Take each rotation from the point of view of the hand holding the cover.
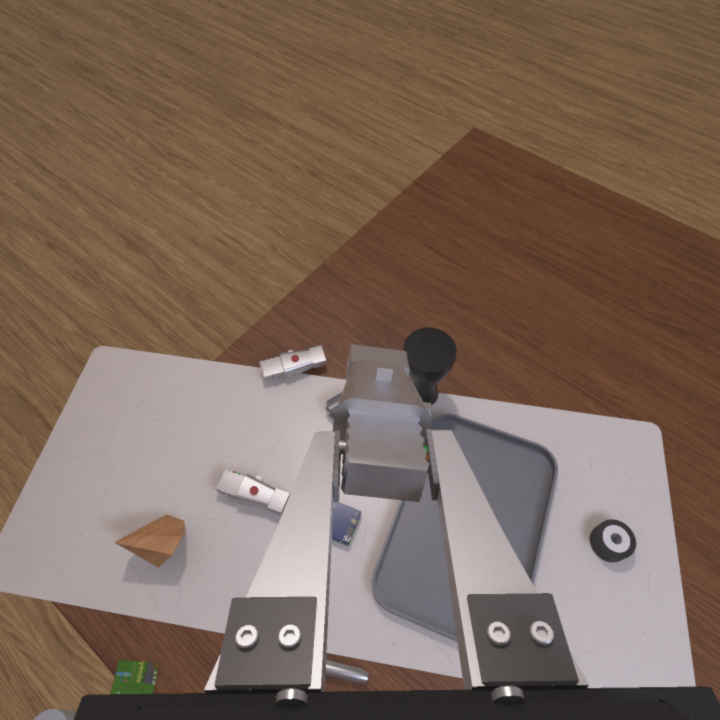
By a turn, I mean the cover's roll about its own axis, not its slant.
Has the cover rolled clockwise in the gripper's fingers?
yes
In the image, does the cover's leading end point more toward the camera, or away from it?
away
